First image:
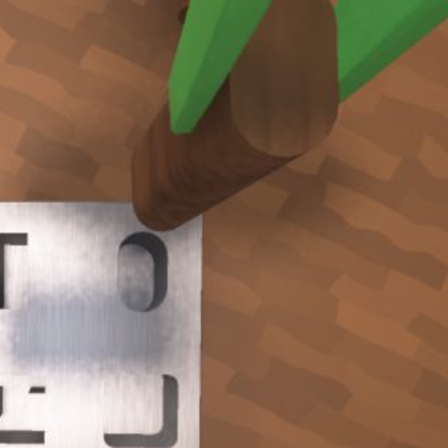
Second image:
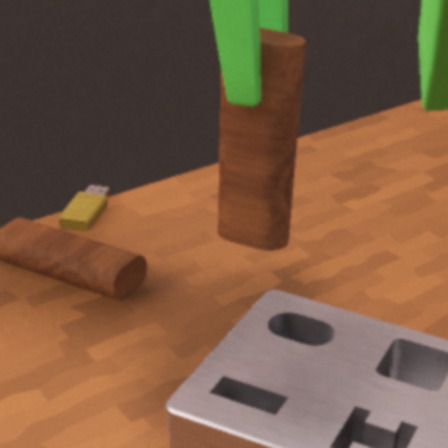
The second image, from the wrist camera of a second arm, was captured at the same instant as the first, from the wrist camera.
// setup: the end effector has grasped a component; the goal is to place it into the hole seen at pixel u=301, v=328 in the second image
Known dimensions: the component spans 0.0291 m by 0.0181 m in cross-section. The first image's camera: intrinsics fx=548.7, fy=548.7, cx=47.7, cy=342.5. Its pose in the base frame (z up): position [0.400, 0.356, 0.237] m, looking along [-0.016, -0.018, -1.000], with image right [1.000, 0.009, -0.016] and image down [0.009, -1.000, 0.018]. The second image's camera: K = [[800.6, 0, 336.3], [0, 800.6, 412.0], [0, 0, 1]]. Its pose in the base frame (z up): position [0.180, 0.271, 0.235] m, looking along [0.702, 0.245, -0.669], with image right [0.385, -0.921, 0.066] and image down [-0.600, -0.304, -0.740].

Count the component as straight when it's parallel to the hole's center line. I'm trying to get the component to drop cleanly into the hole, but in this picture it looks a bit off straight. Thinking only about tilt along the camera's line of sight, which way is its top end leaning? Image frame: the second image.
Away from the camera

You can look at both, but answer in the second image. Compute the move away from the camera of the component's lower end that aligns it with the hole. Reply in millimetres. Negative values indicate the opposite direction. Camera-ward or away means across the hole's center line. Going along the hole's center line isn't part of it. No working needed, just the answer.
-9

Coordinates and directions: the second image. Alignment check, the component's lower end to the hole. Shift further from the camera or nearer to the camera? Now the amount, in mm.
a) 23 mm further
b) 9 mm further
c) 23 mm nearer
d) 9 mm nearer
d

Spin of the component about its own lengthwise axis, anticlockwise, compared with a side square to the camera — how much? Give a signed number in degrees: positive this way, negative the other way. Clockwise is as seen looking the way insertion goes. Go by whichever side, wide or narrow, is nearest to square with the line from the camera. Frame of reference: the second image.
-23

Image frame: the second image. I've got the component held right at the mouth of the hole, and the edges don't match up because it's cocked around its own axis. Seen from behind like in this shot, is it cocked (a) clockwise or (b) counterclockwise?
b

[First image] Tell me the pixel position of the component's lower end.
(161, 182)

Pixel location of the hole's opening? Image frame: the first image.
(142, 271)

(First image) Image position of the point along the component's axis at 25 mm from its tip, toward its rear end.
(188, 157)

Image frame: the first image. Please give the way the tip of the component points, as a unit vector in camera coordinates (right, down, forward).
[-0.06, -0.04, 1.00]

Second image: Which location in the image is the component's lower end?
(253, 236)

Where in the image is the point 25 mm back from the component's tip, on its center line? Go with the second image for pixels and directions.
(256, 175)

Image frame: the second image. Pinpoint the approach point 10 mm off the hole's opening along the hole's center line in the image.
(302, 309)

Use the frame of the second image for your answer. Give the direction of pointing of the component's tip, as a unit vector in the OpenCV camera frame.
[-0.11, 0.78, 0.62]

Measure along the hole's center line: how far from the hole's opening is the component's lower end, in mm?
38 mm

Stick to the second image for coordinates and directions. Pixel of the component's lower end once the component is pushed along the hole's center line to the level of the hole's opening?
(253, 314)

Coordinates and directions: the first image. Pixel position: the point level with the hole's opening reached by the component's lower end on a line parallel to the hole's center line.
(142, 211)
